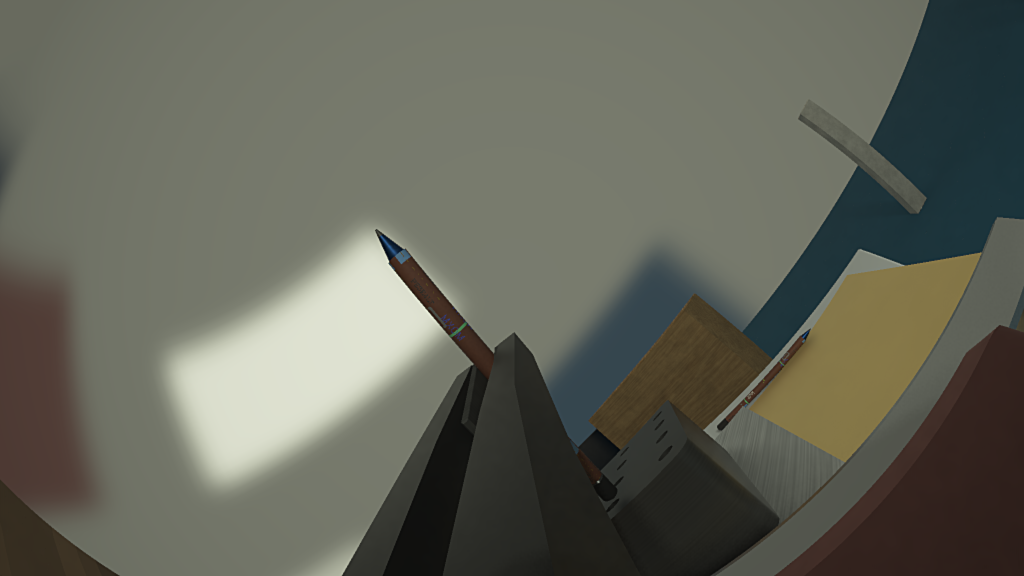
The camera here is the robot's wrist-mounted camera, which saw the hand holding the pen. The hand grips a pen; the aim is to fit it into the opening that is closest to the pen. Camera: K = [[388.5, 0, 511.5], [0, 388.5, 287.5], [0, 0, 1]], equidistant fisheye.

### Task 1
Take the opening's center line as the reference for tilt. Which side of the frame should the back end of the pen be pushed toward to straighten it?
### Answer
Left

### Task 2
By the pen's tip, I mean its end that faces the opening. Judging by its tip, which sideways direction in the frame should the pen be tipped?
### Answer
Right

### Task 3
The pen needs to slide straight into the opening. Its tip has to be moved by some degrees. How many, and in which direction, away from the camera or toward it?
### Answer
30 degrees, toward the camera.

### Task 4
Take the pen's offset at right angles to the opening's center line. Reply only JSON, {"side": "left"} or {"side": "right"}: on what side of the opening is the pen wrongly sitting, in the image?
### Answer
{"side": "right"}

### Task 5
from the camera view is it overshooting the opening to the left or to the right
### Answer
to the right
